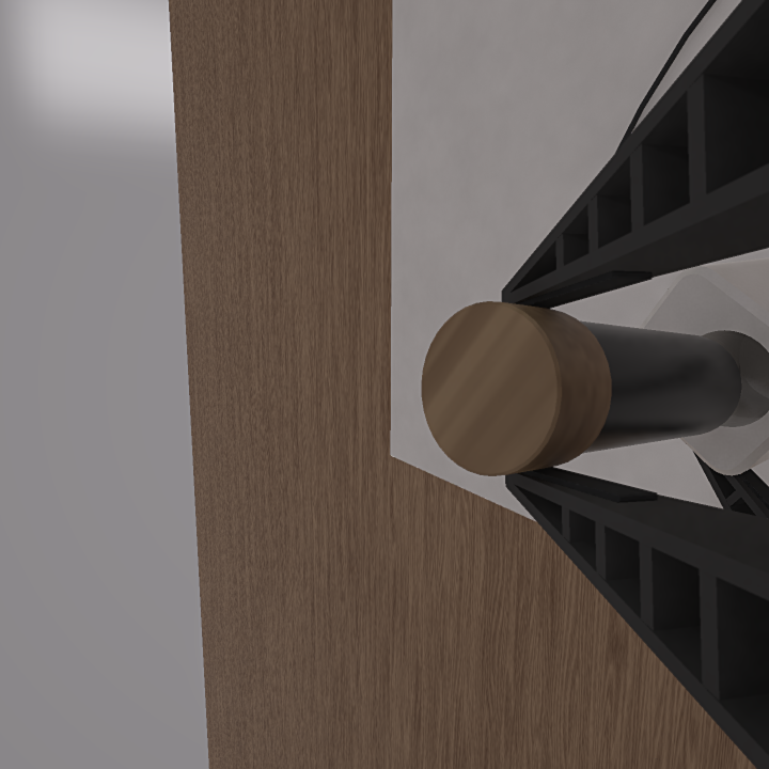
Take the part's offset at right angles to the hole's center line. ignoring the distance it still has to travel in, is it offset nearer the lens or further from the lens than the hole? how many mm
further from the lens, 2 mm
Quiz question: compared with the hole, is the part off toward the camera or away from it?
Away from it
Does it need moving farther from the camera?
No.
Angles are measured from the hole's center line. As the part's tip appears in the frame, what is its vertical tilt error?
Tip tilted down
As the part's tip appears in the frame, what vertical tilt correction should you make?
Tip tilted up
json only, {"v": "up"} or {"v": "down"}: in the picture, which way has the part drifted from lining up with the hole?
{"v": "up"}
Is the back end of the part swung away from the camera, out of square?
No
